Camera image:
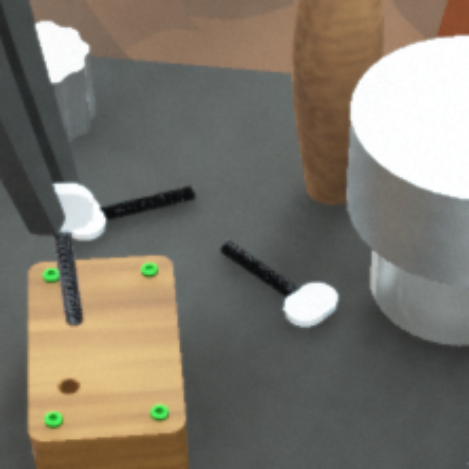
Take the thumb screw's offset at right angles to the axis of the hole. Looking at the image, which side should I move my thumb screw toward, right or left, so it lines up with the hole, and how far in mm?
Left, 3.5 mm

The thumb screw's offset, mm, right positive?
3.5 mm

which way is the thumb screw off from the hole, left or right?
right

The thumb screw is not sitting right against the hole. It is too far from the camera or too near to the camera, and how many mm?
Too far from the camera, by 6.9 mm.

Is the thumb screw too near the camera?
No

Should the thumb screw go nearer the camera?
Yes
